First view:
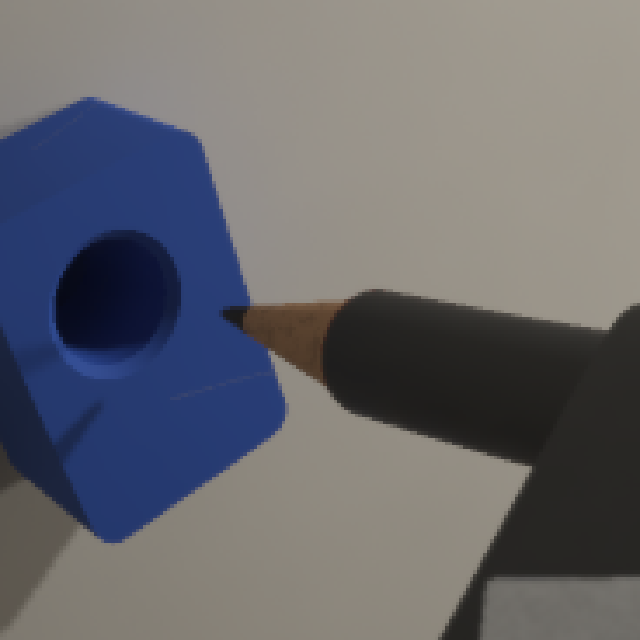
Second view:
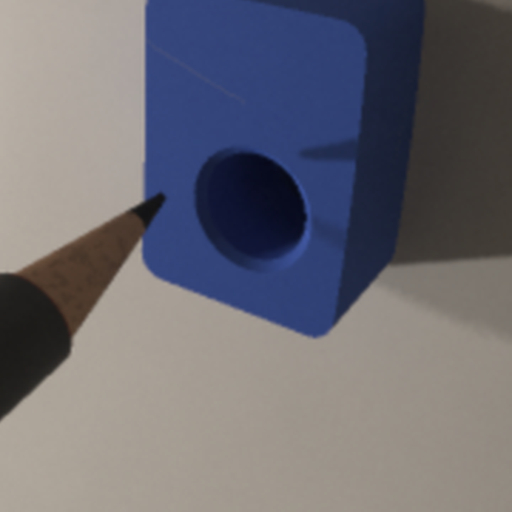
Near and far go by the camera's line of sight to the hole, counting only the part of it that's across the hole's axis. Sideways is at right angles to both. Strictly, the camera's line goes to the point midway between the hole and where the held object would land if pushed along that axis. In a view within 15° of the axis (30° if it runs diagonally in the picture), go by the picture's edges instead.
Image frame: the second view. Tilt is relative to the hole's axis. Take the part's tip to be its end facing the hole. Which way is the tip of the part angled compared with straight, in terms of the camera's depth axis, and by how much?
Toward the camera, 6.8°
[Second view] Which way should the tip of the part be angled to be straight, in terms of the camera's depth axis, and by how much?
Away from the camera, 6.8°
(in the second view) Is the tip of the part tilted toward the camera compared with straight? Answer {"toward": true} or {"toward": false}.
{"toward": true}
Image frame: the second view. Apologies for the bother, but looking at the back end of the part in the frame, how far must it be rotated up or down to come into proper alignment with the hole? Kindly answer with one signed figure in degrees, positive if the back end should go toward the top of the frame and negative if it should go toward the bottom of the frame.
+5.5°
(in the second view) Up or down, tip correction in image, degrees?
Down 5.5°
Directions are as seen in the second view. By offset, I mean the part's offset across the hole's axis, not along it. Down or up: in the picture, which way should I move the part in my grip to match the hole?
down
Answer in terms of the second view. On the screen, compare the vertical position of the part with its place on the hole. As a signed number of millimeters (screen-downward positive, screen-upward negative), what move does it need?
+10 mm
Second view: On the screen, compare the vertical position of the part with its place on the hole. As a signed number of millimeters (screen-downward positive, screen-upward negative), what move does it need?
+10 mm
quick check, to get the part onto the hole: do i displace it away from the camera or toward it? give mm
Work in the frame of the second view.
toward the camera, 4 mm
